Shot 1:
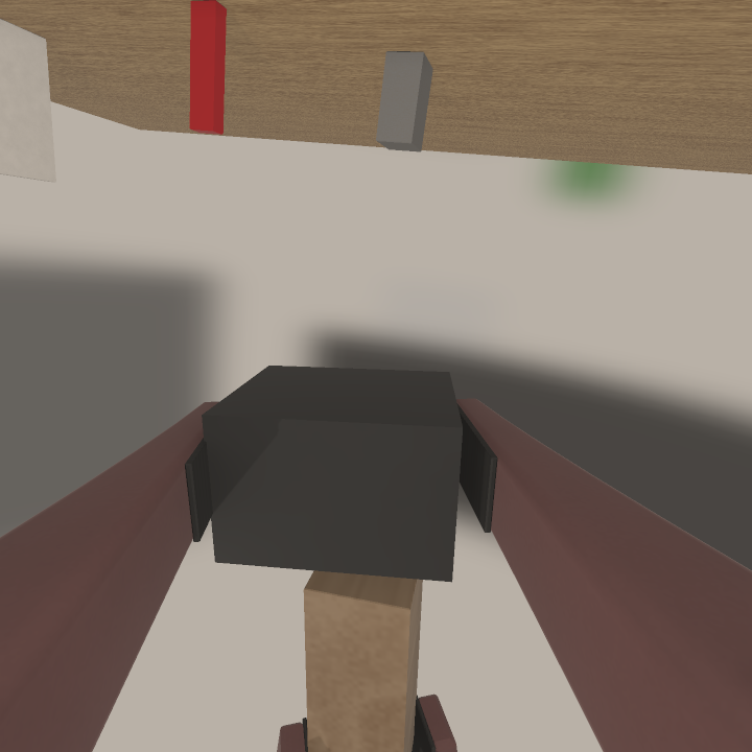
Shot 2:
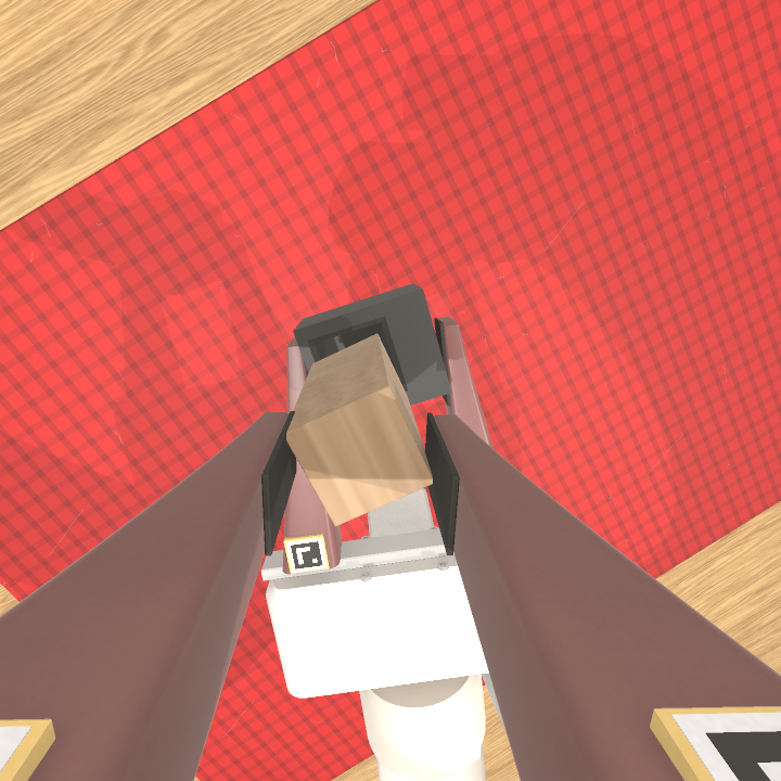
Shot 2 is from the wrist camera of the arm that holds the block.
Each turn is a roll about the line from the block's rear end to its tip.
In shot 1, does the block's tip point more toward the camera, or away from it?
Toward
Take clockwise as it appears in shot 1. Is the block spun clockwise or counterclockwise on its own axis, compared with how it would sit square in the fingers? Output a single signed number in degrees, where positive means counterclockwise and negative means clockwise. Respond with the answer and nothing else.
-27
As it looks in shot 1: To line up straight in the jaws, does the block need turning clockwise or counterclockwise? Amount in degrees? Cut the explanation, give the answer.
Counterclockwise, 27 degrees
